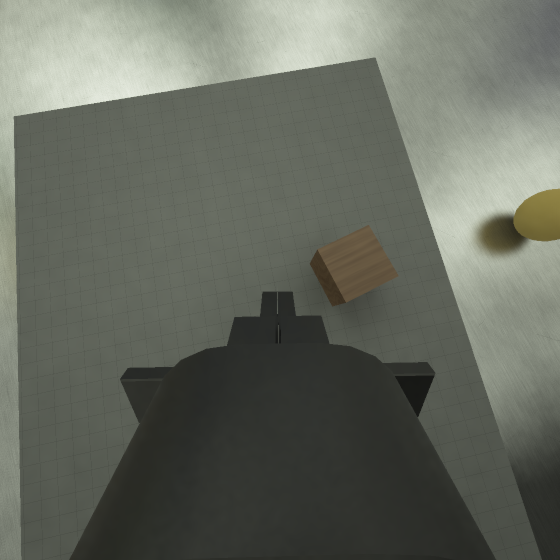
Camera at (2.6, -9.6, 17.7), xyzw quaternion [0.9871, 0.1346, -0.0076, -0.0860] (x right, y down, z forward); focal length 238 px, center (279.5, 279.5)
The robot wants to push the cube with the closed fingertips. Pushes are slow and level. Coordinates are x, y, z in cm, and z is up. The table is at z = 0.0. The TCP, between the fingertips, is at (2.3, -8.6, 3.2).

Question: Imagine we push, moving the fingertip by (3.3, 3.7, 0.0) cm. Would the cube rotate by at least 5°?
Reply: Yes.

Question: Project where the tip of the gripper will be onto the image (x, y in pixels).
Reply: (343, 259)

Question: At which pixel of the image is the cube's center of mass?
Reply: (348, 269)

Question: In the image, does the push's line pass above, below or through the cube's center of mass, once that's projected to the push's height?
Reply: Above it
